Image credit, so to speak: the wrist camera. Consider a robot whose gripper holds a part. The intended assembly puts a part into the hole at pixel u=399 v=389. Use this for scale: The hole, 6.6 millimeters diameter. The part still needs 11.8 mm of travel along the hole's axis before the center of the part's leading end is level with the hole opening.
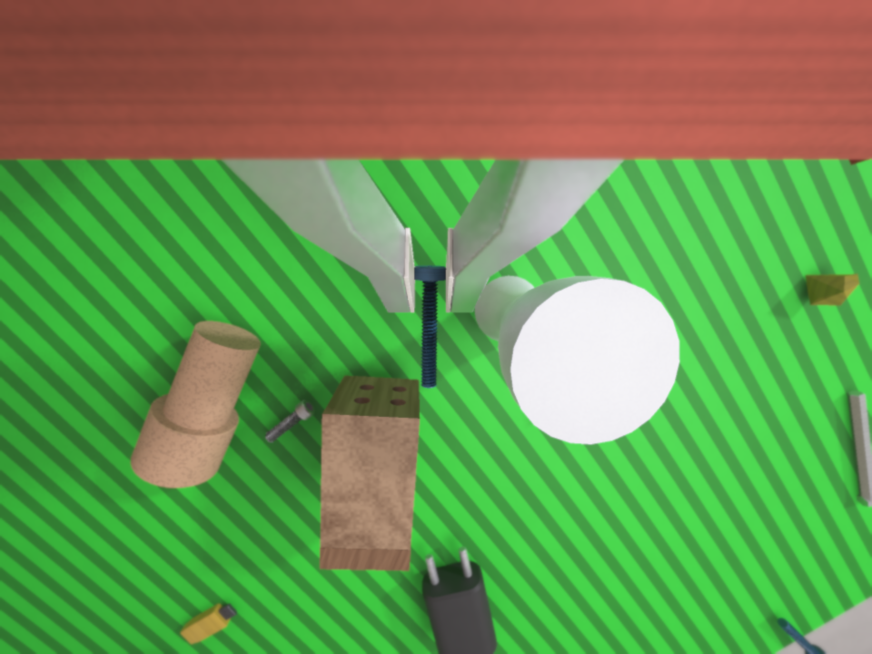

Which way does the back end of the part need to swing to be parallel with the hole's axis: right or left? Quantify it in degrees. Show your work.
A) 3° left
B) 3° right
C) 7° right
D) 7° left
Leading end at [428, 385]
30 mm back along its center line: [429, 306]
If it were straight, that would be at [434, 306]
The difference has a component of 5.1 px left
At about 2.8 px/mm, that's 5.1 / 2.8 = 1.8 mm
Its back end leans asin(1.8 / 30) = 3° that way, so its leading end points right
Answer: B

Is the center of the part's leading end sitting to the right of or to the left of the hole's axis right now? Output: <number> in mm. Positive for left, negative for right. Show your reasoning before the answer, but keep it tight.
Leading end at [428, 385], hole at [399, 389]
Gap along the axis ≈ 11.8 mm
Pushed straight in, it lands at [426, 414]
Its miss has a component of 28.5 px right
Scale that way ≈ 2.43 px/mm
Offset = 28.5 / 2.43 = 11.7 mm
Answer: -11.7

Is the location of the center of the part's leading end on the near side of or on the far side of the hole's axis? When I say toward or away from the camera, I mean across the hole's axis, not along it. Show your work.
Leading end at [428, 385], hole at [399, 389]
Gap along the axis ≈ 11.8 mm
Pushed straight in, it lands at [426, 414]
Its miss has a component of 24.2 px to the near side
Scale that way ≈ 0.97 px/mm
Offset = 24.2 / 0.97 = 24.9 mm
Answer: near side

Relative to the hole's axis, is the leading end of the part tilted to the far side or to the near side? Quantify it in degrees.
0°
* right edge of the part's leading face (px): [436, 385]
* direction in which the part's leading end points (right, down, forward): [-0.02, 0.98, 0.21]
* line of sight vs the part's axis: 69°
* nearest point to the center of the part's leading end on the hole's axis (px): [401, 363]
